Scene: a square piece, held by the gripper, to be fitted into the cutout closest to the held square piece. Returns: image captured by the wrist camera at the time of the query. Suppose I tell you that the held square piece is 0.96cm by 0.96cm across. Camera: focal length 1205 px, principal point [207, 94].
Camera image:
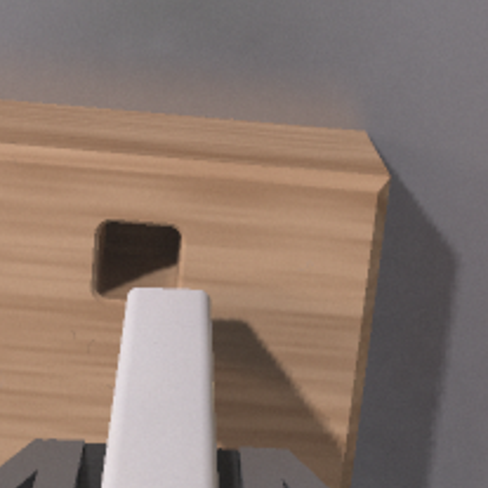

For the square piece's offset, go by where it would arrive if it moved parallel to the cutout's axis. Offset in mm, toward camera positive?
-4 mm
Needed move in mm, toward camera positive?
4 mm
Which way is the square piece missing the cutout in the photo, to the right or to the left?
It's missing it to the right.
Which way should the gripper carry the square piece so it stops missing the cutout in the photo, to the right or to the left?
It should carry it to the left.
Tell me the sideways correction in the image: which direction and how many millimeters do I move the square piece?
Left, 4 mm
